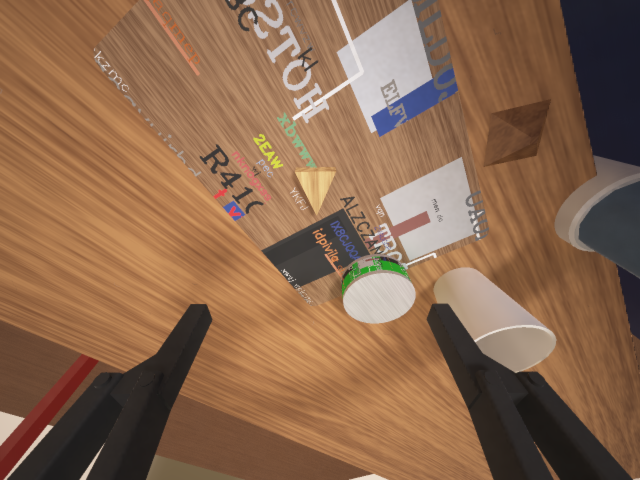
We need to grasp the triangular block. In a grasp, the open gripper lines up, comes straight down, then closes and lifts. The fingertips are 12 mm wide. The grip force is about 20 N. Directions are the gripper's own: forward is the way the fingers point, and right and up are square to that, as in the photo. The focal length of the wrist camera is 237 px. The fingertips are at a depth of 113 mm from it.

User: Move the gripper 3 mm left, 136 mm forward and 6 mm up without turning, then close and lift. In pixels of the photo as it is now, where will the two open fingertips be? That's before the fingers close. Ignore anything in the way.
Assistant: (260, 192) and (371, 192)

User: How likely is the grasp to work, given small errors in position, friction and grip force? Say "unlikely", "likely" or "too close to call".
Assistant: unlikely

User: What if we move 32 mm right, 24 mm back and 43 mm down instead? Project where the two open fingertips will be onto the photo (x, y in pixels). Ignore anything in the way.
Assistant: (277, 409) and (490, 408)

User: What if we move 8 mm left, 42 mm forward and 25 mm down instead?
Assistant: (231, 287) and (384, 287)

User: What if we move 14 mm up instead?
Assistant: (201, 291) and (437, 290)

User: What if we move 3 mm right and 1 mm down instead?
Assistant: (215, 313) and (434, 313)

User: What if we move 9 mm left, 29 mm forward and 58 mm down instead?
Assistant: (232, 334) and (379, 334)

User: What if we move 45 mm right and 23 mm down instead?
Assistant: (305, 341) and (502, 341)

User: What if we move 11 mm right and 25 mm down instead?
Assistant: (242, 344) and (437, 343)
